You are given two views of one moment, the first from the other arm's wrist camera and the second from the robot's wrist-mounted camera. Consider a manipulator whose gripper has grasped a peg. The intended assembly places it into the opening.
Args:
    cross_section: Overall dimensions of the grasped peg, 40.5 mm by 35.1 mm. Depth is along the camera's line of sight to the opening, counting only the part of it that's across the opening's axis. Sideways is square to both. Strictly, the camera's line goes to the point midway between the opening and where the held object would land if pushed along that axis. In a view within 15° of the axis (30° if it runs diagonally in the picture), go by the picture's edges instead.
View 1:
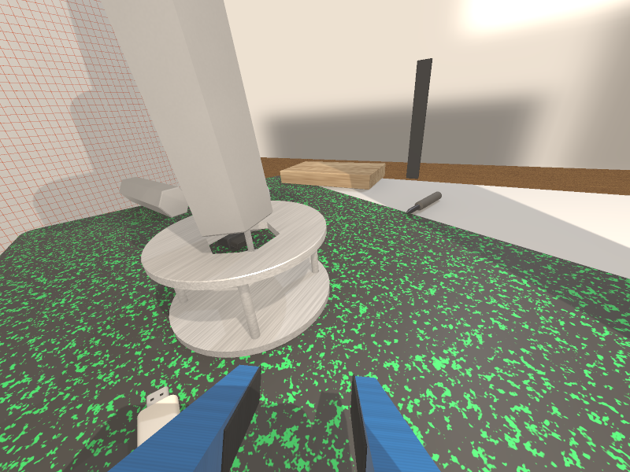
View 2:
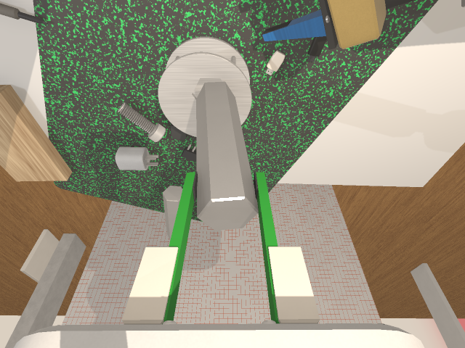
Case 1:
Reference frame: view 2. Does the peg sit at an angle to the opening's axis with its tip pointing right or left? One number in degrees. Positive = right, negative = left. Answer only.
-6
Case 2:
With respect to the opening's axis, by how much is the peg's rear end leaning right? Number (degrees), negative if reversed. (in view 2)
6
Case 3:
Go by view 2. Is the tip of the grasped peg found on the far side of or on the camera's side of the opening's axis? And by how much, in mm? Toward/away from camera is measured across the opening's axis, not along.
Camera's side, 4.7 mm
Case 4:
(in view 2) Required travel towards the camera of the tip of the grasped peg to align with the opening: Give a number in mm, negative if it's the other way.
-4.7
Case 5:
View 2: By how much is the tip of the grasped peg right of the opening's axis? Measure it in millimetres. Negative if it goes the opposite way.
5.1
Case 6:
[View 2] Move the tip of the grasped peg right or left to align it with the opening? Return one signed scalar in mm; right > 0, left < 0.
-5.1
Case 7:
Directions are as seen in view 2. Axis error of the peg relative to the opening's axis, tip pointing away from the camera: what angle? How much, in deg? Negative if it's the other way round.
1
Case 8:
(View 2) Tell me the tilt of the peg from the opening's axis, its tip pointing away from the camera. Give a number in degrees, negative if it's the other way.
1
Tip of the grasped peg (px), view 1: (234, 218)
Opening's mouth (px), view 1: (242, 236)
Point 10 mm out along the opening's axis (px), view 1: (239, 219)
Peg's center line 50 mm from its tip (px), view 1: (199, 109)
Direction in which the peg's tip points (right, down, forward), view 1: [0.12, 0.84, 0.52]
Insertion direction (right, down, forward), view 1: [0.07, 0.89, 0.45]
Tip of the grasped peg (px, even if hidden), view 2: (215, 97)
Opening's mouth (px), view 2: (211, 94)
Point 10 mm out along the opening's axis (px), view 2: (210, 99)
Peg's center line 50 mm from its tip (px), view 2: (218, 126)
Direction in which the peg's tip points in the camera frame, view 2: [-0.10, -0.73, 0.67]
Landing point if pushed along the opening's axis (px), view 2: (216, 91)
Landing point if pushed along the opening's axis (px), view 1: (240, 241)
